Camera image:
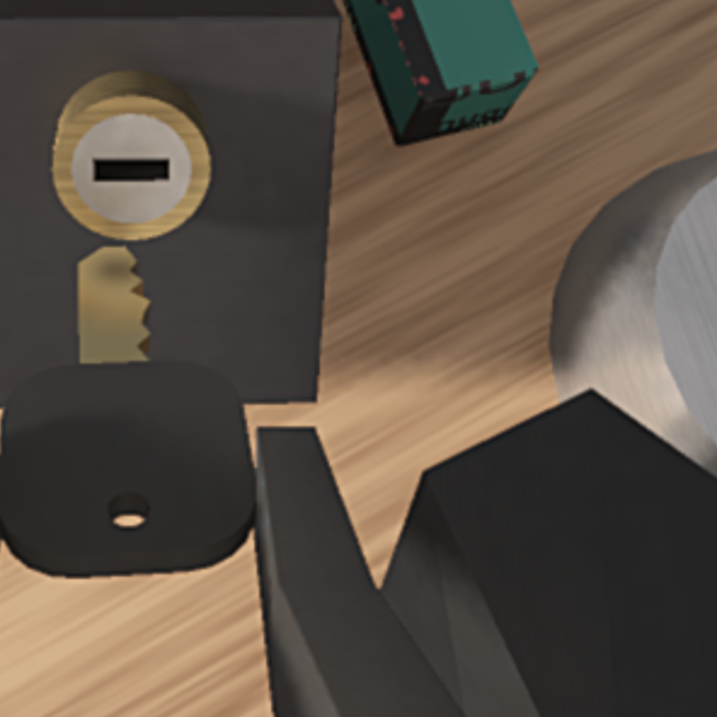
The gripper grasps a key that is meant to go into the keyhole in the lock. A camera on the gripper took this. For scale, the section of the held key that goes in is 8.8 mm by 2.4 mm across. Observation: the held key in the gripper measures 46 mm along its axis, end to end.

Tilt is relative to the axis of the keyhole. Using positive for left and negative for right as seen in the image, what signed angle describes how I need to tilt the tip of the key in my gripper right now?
-3°

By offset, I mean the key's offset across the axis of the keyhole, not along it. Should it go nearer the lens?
Yes

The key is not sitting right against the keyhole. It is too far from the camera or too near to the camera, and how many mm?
Too far from the camera, by 9.9 mm.

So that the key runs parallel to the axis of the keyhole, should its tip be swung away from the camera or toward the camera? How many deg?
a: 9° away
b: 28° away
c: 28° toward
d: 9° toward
a

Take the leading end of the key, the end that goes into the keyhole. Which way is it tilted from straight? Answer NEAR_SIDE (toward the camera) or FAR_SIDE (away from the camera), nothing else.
NEAR_SIDE
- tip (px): x=113, y=254
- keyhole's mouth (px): x=131, y=169
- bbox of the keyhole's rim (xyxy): [92, 158, 170, 181]
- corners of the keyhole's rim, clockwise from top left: x=92, y=158, x=170, y=158, x=170, y=180, x=93, y=181
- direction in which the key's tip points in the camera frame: [-0.08, -0.57, 0.82]
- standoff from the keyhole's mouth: 3.8 mm
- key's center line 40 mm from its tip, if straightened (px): x=106, y=458
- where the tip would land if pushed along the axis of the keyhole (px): x=114, y=240
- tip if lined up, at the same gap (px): x=131, y=182
